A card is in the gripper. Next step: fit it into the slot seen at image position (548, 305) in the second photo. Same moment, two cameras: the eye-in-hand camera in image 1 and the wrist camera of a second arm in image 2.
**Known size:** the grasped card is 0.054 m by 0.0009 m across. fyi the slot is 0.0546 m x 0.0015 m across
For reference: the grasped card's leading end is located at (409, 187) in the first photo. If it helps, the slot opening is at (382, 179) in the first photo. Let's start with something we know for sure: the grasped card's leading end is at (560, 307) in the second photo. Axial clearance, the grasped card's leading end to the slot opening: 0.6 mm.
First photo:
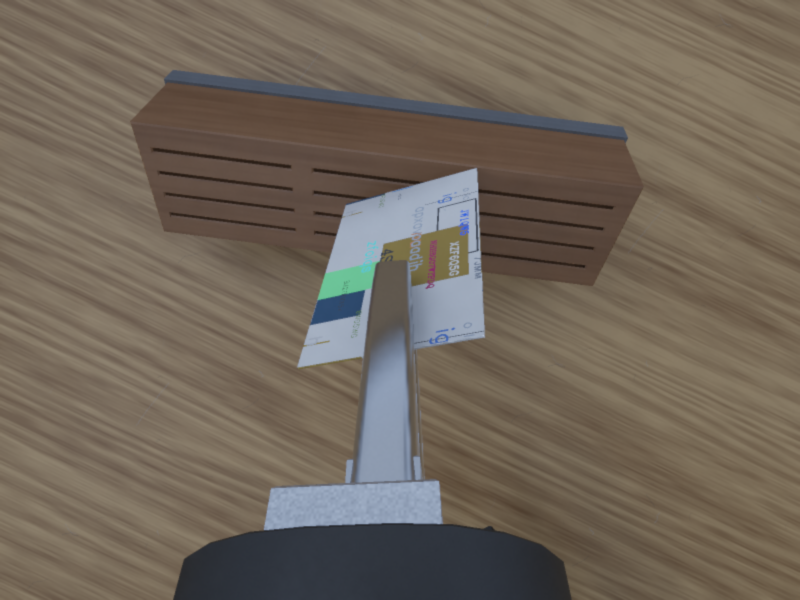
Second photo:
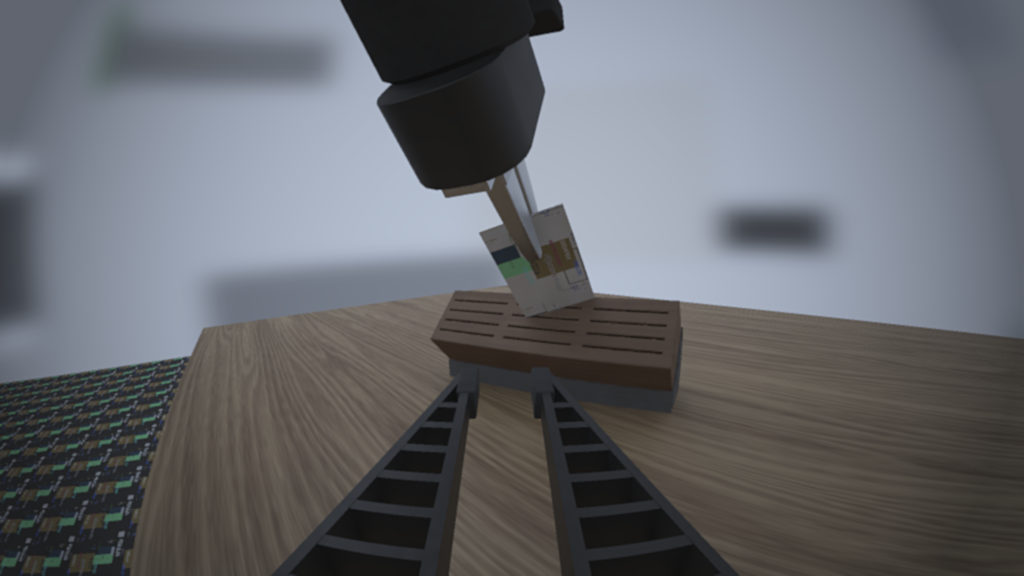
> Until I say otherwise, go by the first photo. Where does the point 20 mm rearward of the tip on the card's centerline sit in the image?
(405, 216)
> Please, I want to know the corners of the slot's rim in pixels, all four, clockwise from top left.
(315, 169), (449, 186), (449, 189), (315, 172)
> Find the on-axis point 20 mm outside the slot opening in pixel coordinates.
(376, 209)
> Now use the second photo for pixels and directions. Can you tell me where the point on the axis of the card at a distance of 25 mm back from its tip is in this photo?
(550, 285)
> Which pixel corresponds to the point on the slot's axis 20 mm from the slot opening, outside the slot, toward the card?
(539, 289)
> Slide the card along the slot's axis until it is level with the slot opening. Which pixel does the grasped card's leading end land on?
(560, 308)
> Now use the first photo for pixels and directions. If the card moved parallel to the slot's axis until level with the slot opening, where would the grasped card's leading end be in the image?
(409, 186)
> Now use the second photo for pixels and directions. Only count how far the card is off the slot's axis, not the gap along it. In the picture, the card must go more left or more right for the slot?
More left
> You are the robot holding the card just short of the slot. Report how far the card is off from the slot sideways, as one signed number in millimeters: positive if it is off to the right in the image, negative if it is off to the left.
+7.5 mm
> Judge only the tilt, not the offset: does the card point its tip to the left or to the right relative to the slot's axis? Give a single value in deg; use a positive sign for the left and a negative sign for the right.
1.5
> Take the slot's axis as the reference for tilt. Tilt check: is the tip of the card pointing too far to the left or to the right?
left
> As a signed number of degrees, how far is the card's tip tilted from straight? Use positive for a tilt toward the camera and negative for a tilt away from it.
+2.2°
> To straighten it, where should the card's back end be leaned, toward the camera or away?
It should be leaned toward the camera.
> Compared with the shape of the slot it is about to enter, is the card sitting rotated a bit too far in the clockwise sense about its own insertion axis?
No
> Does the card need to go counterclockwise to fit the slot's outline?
No
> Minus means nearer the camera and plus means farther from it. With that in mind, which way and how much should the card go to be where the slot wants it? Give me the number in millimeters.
+7.9 mm
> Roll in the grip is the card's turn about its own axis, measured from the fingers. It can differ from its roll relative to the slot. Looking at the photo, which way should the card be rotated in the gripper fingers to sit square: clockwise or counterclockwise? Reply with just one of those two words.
clockwise
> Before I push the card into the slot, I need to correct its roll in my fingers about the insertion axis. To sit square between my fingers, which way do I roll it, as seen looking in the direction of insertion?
Clockwise
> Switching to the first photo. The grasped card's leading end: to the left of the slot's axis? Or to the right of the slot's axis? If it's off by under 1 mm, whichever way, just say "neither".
right
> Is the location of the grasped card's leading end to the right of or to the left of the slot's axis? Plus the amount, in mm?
10.8 mm right
